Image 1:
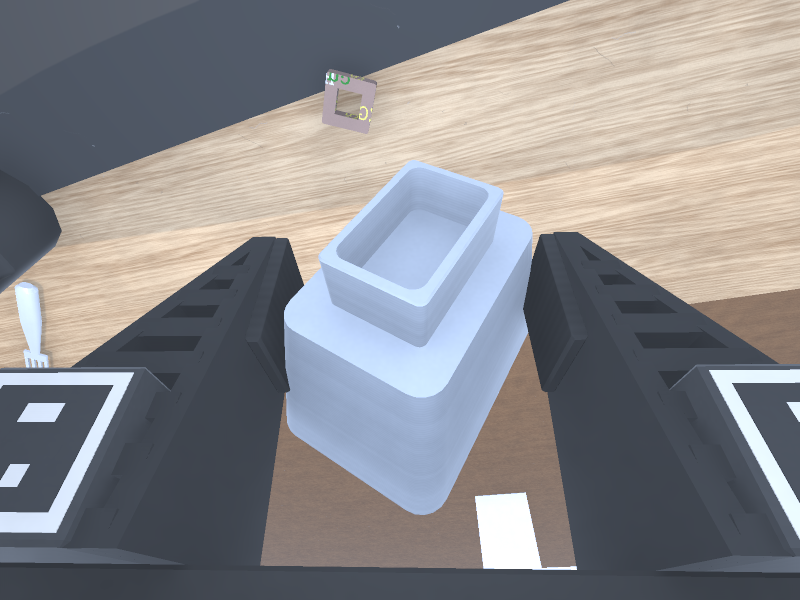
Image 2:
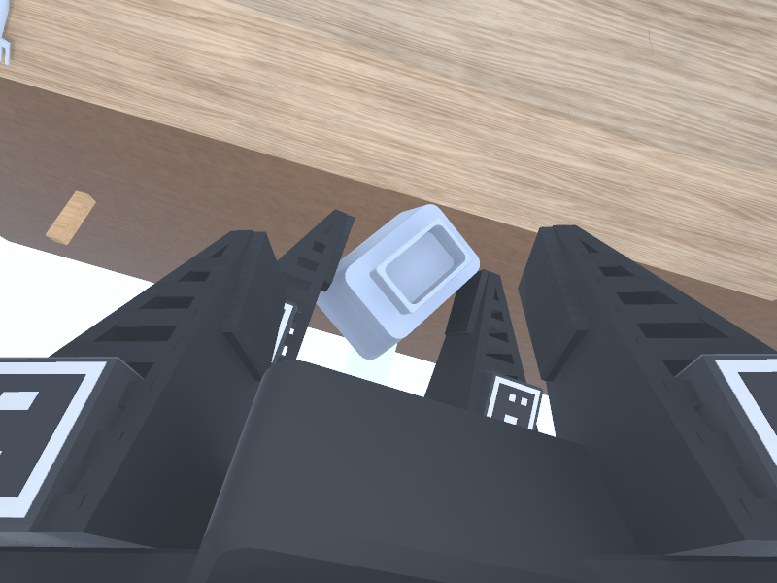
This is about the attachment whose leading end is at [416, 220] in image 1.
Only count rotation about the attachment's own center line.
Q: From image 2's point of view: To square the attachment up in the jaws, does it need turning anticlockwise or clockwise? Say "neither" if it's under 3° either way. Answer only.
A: anticlockwise
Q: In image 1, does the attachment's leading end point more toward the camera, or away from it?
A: toward
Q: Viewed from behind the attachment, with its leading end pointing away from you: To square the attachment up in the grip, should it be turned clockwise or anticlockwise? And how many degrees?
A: 31° clockwise
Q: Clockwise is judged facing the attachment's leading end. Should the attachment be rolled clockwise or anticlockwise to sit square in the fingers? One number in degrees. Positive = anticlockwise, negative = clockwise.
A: 31
